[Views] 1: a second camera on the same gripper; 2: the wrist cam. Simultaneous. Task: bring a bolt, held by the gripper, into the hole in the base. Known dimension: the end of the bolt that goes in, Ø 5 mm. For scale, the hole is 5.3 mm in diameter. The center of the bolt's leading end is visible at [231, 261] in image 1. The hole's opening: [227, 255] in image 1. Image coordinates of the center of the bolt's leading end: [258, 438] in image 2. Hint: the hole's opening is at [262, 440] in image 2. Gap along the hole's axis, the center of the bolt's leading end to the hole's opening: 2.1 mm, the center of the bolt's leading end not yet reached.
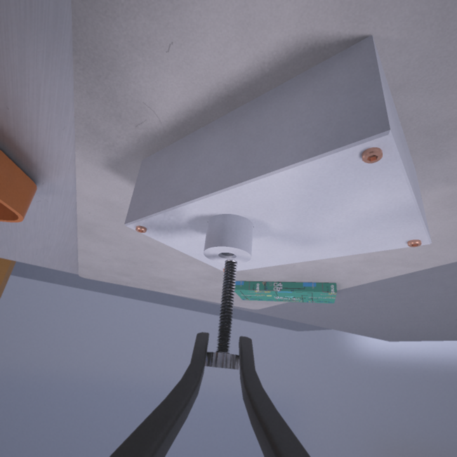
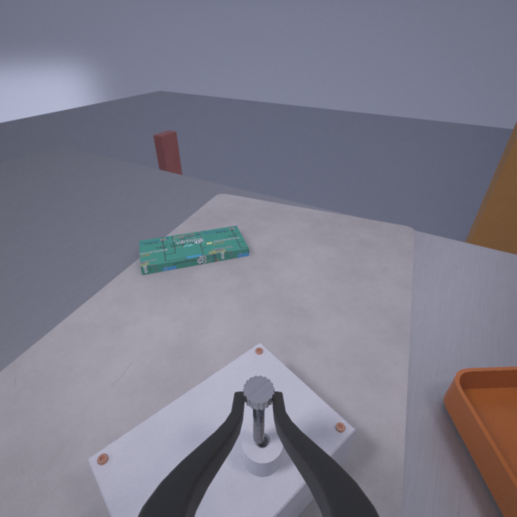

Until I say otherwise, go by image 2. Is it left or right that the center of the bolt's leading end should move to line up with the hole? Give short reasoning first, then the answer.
Tip at [258, 438], hole at [262, 440]
Gap along the axis ≈ 2.1 mm
Pushed straight in, it lands at [258, 440]
Its miss has a component of 3.8 px left
Scale that way ≈ 2.23 px/mm
Offset = 3.8 / 2.23 = 1.7 mm
=> right

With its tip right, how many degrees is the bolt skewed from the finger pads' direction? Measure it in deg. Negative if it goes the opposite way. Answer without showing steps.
0
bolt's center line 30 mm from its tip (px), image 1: [223, 344]
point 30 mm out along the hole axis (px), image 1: [219, 337]
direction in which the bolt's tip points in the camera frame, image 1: [0.09, -0.90, 0.43]
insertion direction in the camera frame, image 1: [0.09, -0.90, 0.43]
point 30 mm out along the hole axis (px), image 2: [263, 402]
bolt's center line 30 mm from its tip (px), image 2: [258, 399]
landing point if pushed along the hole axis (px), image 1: [231, 256]
